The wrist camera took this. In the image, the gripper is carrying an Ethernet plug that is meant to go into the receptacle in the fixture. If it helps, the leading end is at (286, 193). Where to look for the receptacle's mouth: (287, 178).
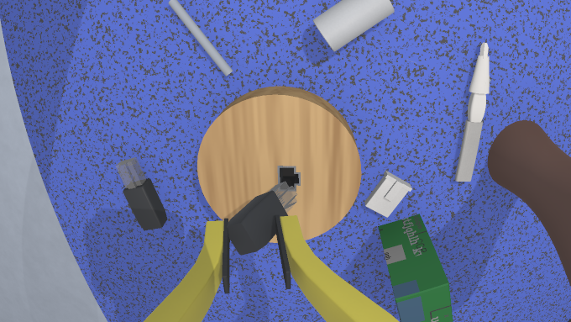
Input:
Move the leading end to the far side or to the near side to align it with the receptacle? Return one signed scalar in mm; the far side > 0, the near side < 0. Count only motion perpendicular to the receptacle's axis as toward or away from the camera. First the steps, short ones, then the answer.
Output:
Leading end at (286, 193), receptacle at (287, 178)
Gap along the axis ≈ 2.9 mm
Pushed straight in, it lands at (286, 190)
Its miss has a component of 11.5 px to the far side
Scale that way ≈ 1.8 px/mm
Offset = 11.5 / 1.8 = 6.4 mm
Answer: -6.4
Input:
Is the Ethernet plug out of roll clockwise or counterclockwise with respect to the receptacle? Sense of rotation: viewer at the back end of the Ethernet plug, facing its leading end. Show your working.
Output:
Across its leading end, its midline runs from (280, 183) to (292, 203)
Matched to the receptacle, that would run from (286, 182) to (286, 203)
So it's rolled about 30° counterclockwise
Answer: Counterclockwise
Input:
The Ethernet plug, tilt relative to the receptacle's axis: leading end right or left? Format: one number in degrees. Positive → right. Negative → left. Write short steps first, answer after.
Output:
Leading end at (286, 193)
30 mm back along its center line: (256, 223)
If it were straight, that would be at (280, 227)
The difference has a component of 24.8 px left
At about 2.39 px/mm, that's 24.8 / 2.39 = 10.4 mm
Its back end leans asin(10.4 / 30) = 20° that way, so its leading end points right
Answer: 20
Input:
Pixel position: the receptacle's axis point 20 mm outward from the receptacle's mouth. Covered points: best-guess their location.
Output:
(283, 199)
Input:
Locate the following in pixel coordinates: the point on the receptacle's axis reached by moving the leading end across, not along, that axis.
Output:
(286, 181)
